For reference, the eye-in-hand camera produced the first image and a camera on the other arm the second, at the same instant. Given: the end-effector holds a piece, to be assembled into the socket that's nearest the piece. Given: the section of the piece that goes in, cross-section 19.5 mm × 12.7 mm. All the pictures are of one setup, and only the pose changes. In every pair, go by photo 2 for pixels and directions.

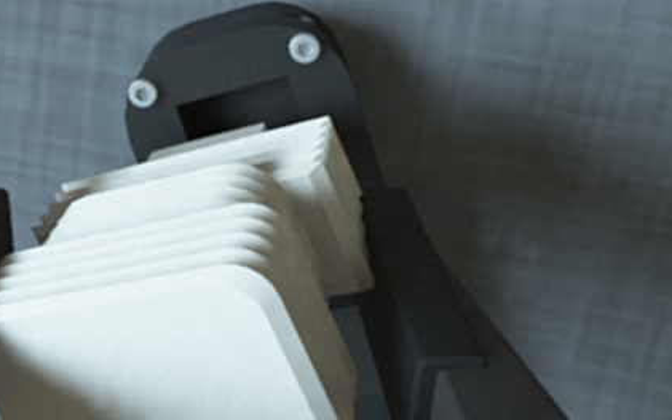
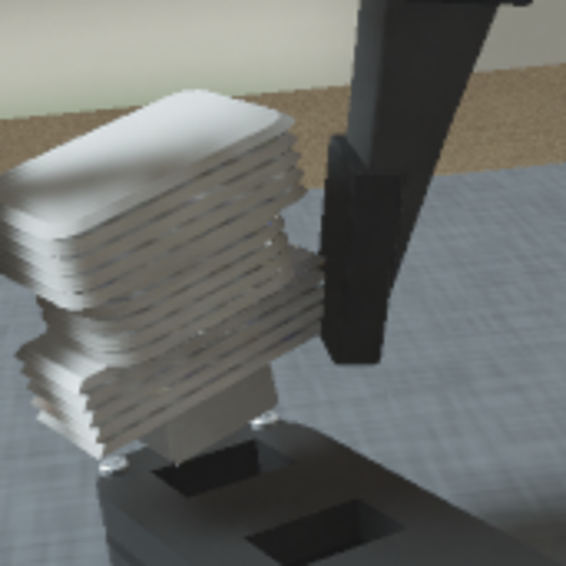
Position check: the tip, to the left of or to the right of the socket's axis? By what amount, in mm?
left, 2 mm

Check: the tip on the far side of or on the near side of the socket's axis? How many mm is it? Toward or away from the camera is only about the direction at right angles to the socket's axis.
near side, 4 mm

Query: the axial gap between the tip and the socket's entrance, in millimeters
9 mm

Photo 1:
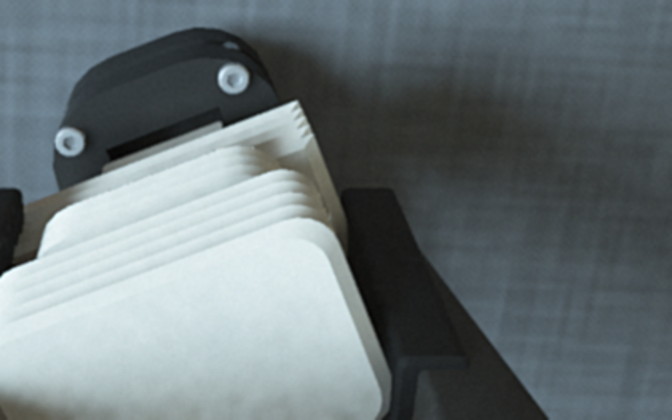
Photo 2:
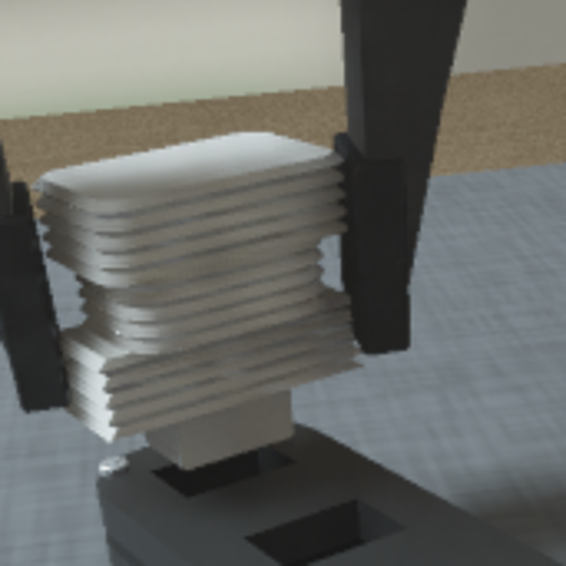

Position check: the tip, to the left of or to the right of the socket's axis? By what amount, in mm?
0 mm

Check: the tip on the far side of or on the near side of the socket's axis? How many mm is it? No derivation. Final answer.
0 mm

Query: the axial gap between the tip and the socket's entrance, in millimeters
4 mm

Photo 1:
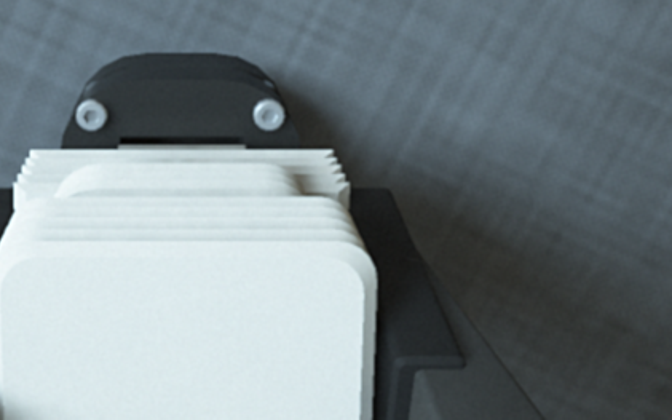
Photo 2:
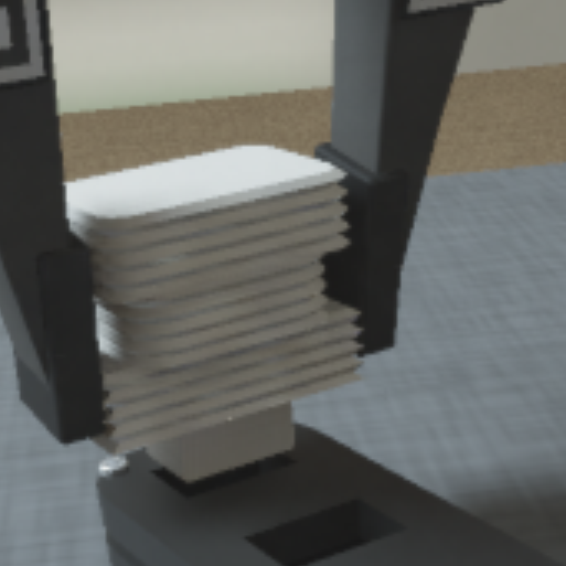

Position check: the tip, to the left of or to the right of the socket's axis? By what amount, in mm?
0 mm

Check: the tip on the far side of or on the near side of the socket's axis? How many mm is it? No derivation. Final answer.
0 mm

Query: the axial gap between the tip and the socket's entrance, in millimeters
2 mm

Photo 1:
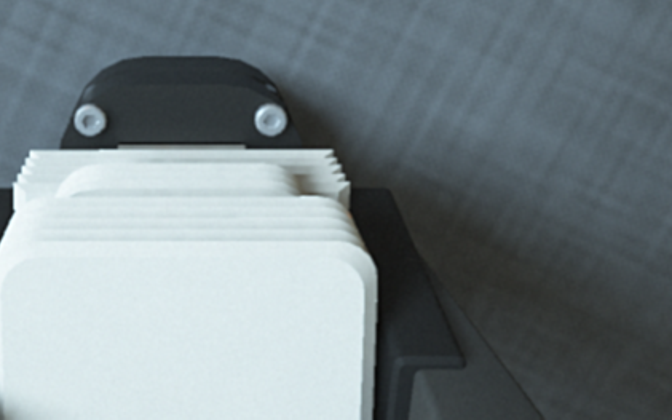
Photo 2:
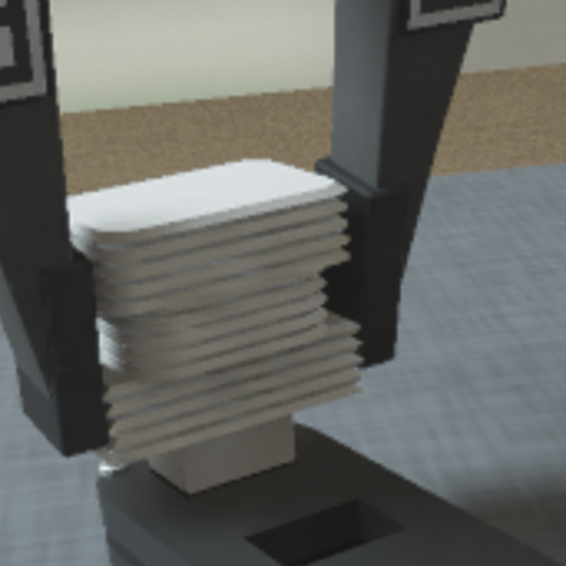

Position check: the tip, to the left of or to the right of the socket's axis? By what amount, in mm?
0 mm

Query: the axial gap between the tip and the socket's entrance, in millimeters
0 mm

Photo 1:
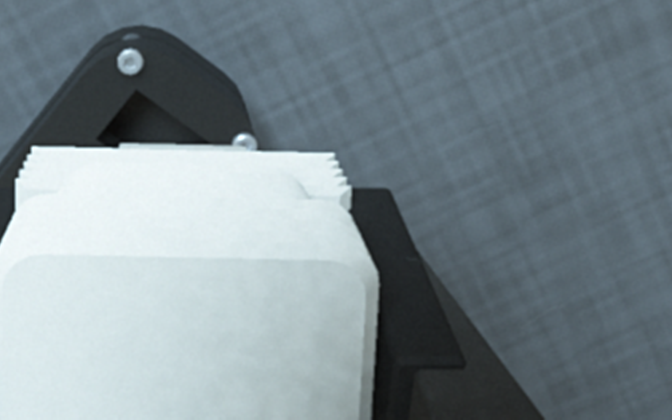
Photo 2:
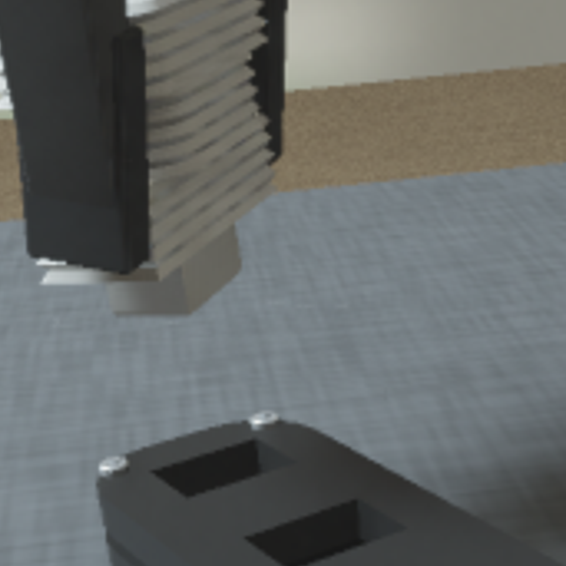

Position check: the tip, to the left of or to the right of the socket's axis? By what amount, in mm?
left, 3 mm

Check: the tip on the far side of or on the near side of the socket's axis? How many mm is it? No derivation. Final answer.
far side, 6 mm

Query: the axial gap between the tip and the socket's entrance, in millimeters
26 mm

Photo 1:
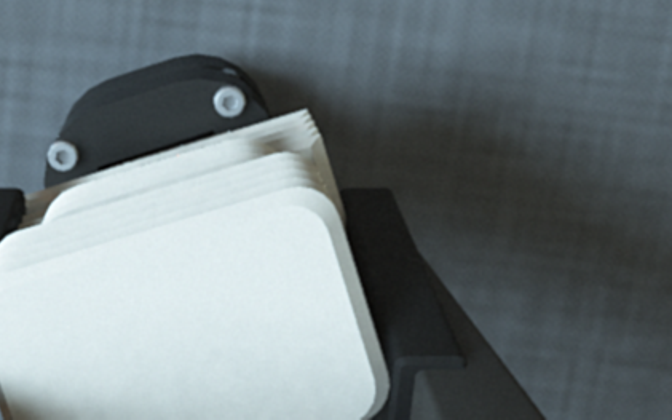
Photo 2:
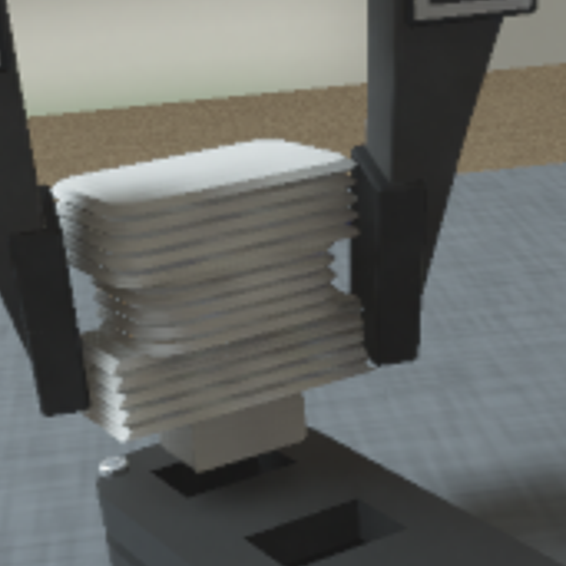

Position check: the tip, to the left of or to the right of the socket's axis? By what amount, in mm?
right, 2 mm

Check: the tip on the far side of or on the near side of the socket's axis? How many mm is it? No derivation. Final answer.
far side, 2 mm

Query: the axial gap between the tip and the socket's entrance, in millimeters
3 mm
